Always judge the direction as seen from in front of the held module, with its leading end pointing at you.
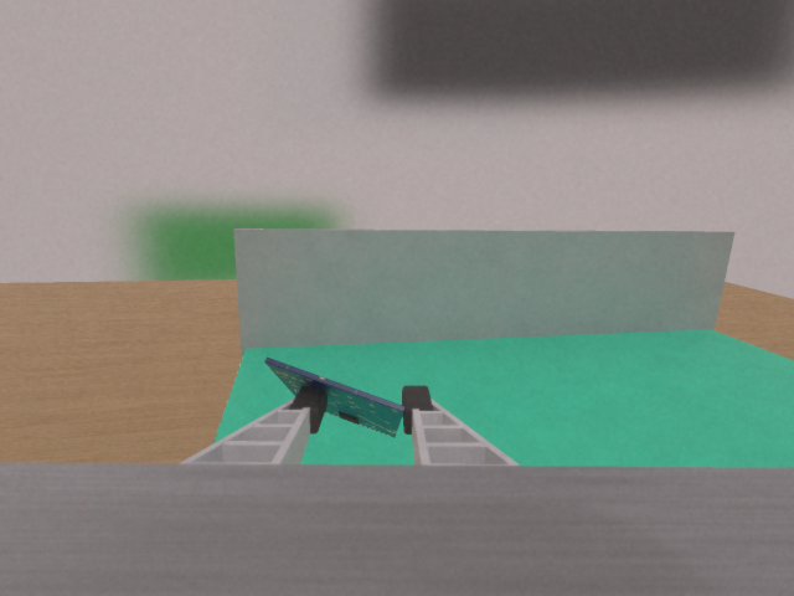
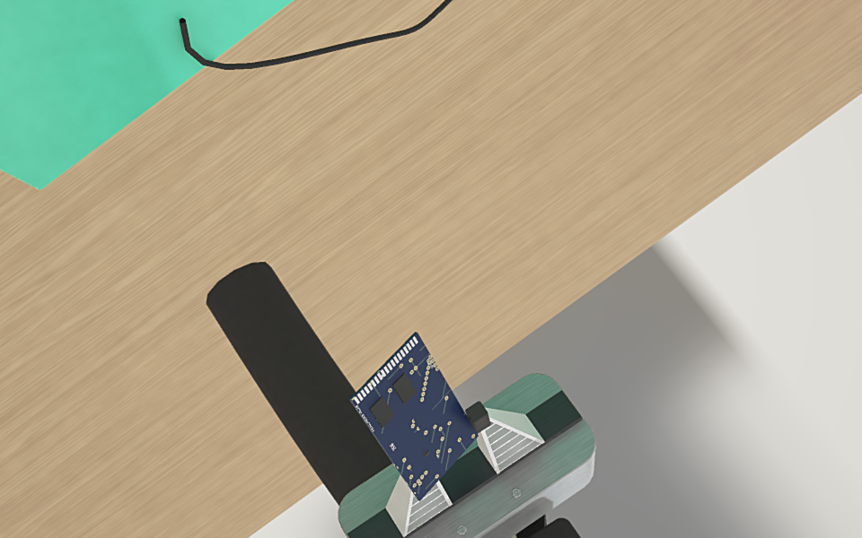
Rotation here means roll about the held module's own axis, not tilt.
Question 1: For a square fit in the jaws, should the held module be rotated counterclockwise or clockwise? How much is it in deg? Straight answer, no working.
18.9° clockwise
